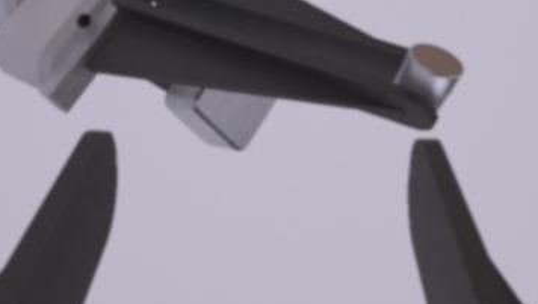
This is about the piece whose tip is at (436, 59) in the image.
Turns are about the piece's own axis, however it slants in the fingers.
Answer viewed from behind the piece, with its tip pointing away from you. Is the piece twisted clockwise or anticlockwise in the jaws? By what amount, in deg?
4° clockwise

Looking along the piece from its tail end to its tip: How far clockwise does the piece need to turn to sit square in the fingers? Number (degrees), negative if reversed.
-4

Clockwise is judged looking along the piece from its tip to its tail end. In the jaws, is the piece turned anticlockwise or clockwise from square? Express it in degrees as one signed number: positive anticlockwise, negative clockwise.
4
